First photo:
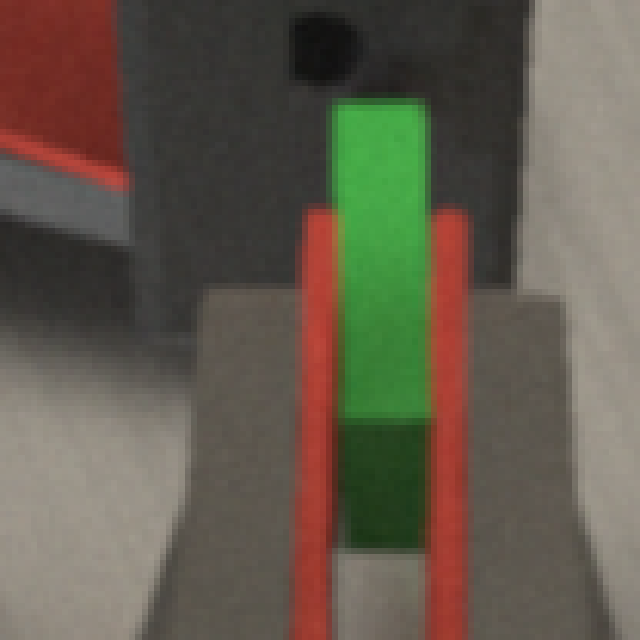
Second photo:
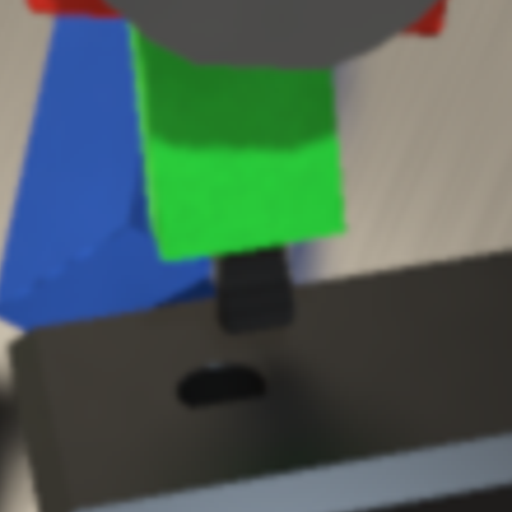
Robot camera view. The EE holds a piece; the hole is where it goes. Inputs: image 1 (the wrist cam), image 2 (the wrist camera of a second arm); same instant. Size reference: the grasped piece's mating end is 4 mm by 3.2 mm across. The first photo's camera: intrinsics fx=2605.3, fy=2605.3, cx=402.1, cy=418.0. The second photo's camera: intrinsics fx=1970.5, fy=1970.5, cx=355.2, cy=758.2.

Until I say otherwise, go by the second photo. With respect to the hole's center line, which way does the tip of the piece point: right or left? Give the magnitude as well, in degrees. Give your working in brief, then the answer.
Tip at (256, 320)
10 mm back along its center line: (238, 133)
If it were straight, that would be at (238, 134)
The difference has a component of 0.7 px right
At about 20.96 px/mm, that's 0.7 / 20.96 = 0.0 mm
Its tail end leans asin(0.0 / 10) = 0° that way
Answer: 0°
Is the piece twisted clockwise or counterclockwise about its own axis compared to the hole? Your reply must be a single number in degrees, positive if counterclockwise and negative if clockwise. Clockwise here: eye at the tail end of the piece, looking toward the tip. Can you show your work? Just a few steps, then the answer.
Across its tip, its midline runs from (218, 326) to (295, 314)
Matched to the hole, that would run from (218, 326) to (295, 314)
So it's rolled about 0°
Answer: 0
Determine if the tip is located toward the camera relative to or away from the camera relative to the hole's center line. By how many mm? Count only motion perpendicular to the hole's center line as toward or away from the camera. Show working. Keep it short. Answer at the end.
The second photo: tip at (256, 320), hole at (222, 386)
The first photo: tip at (375, 115), hole at (319, 52)
Let g be the gap along the axis, d the offset away from the second photo's camera, and s the offset to the right in the second photo
s ≈ 2.1 mm
In the second photo it looks 3.1 mm out along the axis: 0.85 g + 0.52 d - 0.01 s = 3.1
In the first photo it looks 2.8 mm across the axis (right is positive): 0.99 d - 0.11 s = 2.8
Solving: g = 1.8 mm, d = 3.1 mm
Answer: 3.1 mm away
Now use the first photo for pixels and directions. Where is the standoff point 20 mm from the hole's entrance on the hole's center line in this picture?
(316, 322)
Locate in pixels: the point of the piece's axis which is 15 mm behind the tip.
(381, 317)
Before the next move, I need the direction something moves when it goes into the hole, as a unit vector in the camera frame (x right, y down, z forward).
[-0.02, -0.69, 0.72]
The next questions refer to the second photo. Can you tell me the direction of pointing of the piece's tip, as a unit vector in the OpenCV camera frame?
[0.05, 0.74, 0.67]
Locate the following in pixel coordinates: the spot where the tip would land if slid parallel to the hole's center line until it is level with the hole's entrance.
(260, 351)
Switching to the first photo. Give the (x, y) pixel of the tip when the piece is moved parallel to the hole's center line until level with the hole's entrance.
(375, 92)
